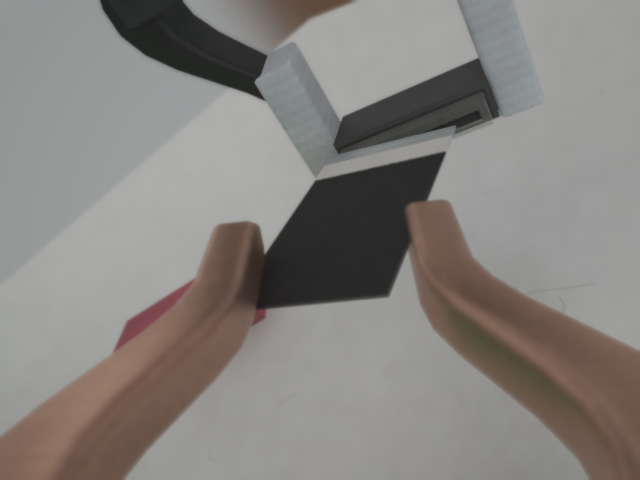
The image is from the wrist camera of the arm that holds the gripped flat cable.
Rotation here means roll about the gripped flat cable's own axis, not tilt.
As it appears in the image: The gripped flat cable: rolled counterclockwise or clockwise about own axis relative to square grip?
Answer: Counterclockwise
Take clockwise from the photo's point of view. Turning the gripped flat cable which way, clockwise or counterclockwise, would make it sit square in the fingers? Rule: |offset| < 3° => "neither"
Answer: Clockwise
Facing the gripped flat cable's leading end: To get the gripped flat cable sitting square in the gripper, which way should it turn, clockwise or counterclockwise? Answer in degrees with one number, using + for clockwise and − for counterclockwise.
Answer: -18
